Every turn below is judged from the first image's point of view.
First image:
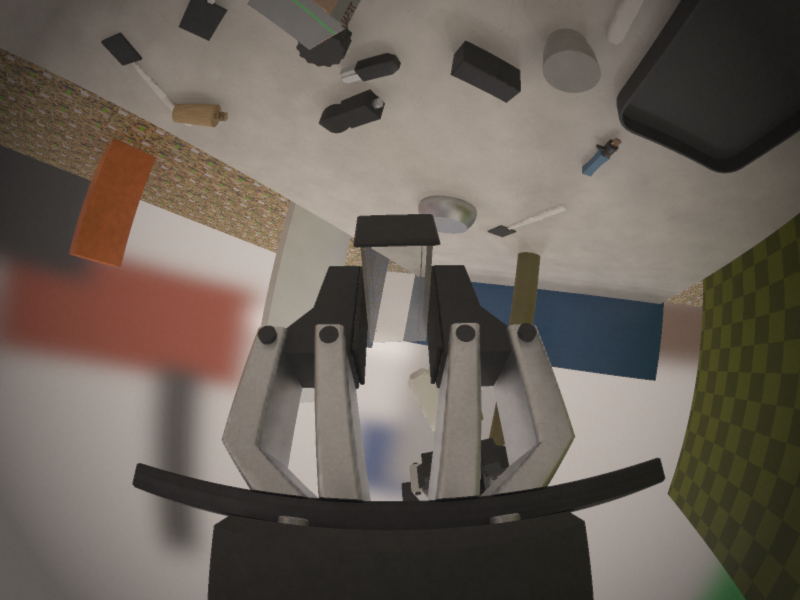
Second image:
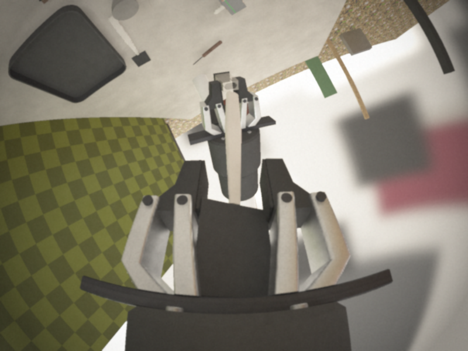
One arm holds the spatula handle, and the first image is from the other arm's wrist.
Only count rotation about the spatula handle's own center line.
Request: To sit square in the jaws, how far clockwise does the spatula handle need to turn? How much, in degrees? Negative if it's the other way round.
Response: +22
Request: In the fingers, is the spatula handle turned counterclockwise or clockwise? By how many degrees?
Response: counterclockwise, 22 degrees
